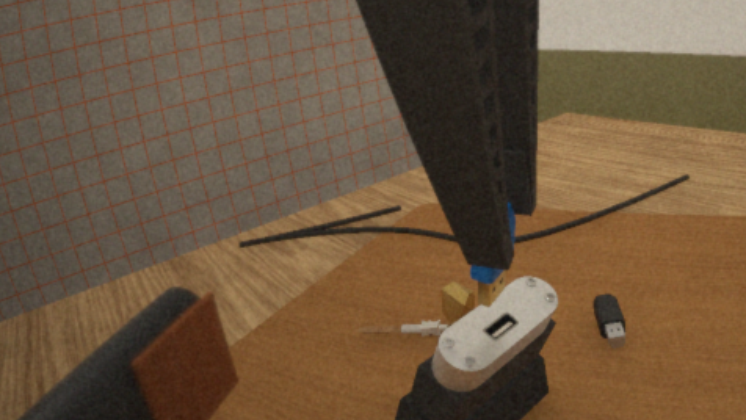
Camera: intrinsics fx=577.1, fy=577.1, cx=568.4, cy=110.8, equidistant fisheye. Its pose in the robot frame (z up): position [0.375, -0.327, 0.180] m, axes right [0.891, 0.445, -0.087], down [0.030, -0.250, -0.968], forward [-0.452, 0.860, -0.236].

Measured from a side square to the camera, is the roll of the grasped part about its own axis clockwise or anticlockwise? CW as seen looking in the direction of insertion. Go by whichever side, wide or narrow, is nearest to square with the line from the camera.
clockwise
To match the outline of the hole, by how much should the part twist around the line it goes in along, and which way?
Clockwise, 13°.
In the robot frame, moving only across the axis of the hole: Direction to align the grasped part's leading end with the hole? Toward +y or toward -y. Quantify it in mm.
+y, 1.9 mm
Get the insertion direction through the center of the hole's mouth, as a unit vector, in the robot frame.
[-0.49, 0.06, -0.87]
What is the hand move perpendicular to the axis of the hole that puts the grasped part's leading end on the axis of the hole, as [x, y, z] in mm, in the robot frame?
[6.1, 1.9, -3.3]
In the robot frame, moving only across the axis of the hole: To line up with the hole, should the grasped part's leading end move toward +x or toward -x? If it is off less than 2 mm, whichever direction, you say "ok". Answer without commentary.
+x
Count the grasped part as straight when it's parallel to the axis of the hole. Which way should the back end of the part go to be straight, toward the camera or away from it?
Toward the camera, by 7°.
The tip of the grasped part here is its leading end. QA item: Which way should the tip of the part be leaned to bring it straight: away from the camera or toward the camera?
The tip should be leaned 7° away from the camera.
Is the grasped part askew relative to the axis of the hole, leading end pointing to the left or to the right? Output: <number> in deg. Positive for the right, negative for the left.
15
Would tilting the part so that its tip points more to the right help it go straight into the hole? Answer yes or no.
no
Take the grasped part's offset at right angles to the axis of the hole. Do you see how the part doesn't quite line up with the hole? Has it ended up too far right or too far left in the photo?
It's ended up too far left.
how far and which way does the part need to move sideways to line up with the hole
7.2 mm right
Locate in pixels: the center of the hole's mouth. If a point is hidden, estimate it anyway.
[501, 326]
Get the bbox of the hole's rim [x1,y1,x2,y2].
[484, 313, 517, 340]
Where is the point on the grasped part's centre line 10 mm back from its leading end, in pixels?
[492, 273]
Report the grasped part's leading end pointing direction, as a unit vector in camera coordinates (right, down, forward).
[-0.10, 0.93, 0.35]
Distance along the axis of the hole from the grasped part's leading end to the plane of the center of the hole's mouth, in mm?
12.8 mm
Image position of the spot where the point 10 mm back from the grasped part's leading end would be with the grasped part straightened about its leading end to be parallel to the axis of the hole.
[498, 277]
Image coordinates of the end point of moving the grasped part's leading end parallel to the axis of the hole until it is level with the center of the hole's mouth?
[482, 318]
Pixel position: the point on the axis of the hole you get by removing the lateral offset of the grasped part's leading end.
[510, 304]
